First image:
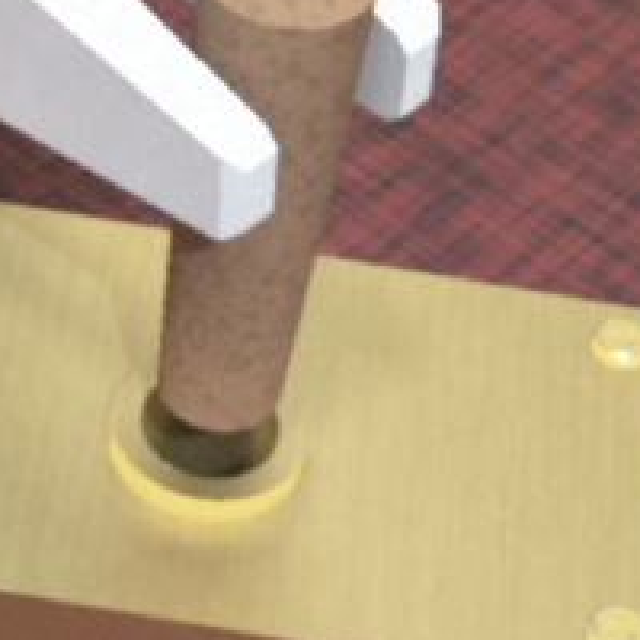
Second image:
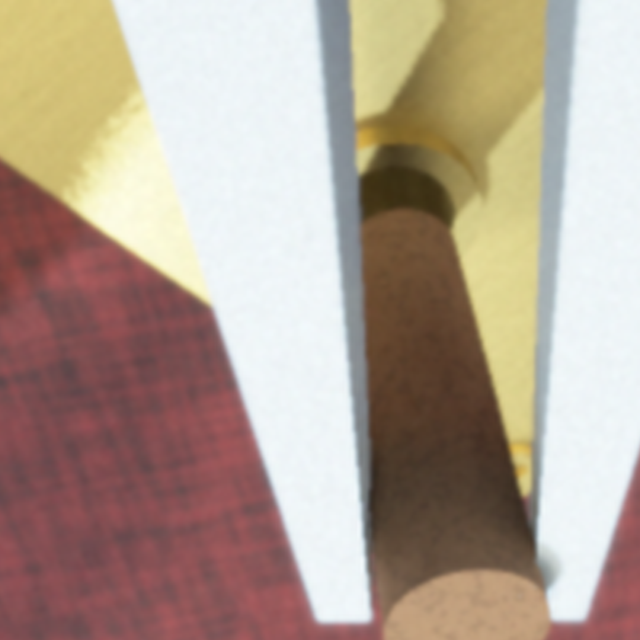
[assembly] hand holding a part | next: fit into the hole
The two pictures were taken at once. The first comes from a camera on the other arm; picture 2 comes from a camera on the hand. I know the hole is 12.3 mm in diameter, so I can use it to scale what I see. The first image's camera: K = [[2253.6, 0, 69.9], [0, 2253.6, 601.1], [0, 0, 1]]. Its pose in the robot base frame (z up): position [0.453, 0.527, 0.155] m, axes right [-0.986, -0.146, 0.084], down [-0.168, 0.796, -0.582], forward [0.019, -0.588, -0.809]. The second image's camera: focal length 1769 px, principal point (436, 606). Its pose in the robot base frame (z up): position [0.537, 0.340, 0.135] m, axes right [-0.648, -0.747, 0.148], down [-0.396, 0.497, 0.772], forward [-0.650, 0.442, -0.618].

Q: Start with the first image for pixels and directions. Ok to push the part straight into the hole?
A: Yes. It's lined up and straight, so slide it straight in.
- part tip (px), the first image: (219, 383)
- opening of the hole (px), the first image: (210, 423)
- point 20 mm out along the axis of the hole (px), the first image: (243, 260)
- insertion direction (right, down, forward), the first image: [-0.08, 0.58, 0.81]
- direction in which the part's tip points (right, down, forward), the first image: [-0.06, 0.59, 0.81]
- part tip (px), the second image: (399, 257)
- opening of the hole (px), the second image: (390, 221)
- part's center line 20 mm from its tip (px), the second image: (427, 411)
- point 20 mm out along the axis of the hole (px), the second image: (421, 371)
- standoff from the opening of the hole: 5.2 mm
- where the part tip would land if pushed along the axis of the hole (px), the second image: (391, 220)
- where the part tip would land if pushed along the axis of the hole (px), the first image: (211, 422)
